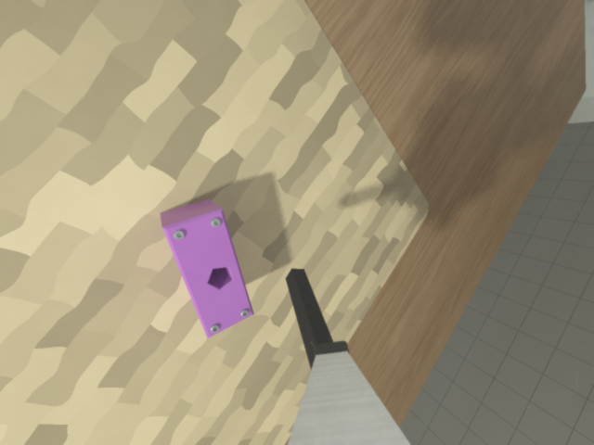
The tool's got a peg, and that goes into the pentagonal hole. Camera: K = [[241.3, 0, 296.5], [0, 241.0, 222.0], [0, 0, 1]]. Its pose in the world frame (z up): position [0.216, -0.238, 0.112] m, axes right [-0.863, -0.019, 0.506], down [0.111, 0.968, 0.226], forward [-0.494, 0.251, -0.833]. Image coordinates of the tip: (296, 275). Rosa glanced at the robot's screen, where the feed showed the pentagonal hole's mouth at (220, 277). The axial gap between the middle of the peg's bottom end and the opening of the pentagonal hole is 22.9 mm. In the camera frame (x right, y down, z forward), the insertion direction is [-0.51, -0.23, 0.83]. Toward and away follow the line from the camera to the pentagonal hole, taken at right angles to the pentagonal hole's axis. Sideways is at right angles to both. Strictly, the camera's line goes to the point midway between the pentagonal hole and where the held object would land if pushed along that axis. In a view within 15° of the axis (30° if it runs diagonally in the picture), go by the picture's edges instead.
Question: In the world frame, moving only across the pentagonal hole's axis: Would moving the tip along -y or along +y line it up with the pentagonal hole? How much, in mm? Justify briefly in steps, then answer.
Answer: Move right ≈ -29.8 mm, along [-0.82, -0.57, 0.00]
Move farther from the camera ≈ -16.8 mm, along [-0.57, 0.82, 0.00]
y: -29.8 × -0.57 + -16.8 × 0.82 = 3.2 mm
Answer: +y, 3.2 mm
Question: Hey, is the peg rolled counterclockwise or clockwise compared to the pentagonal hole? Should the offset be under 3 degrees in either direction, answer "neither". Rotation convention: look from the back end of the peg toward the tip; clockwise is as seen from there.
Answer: neither
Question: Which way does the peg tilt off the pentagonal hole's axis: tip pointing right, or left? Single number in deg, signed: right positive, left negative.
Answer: 21
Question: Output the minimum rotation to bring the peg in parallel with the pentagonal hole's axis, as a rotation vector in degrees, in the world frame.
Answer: [13, -16, 0]
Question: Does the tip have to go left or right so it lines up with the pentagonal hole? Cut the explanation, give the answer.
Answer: left
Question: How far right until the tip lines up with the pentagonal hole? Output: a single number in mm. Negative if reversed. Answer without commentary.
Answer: -29.8
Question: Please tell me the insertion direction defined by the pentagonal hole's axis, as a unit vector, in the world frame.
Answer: [0.00, 0.00, -1.00]
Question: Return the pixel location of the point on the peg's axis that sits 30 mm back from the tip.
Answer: (311, 321)
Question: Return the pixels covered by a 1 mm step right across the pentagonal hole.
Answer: 2.0
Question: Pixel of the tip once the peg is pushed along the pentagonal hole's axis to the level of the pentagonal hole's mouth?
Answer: (277, 260)
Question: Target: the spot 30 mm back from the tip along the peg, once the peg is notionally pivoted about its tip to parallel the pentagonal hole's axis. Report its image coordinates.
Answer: (331, 304)
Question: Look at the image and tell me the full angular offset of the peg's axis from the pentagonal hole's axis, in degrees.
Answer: 21 degrees
